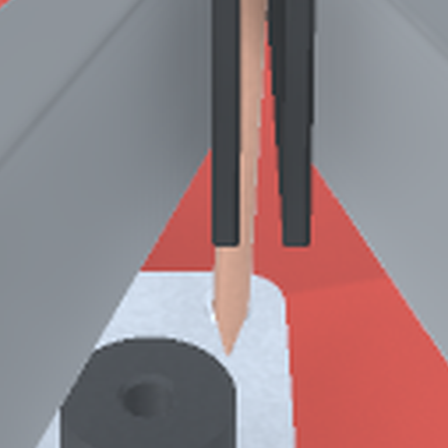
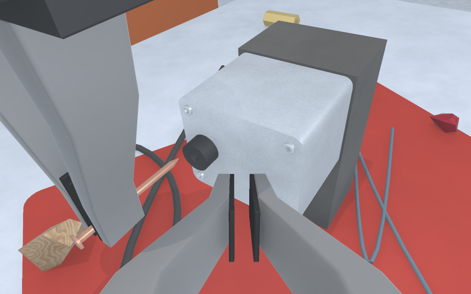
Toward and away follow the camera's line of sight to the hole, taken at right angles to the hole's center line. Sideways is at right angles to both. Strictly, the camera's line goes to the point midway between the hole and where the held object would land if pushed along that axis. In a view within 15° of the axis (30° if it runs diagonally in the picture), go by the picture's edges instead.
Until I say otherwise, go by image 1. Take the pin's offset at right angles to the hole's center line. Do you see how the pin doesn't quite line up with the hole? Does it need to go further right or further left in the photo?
It needs to go further left.

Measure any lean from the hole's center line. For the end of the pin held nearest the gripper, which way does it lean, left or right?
right

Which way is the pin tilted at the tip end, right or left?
Left

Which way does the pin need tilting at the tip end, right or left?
Right
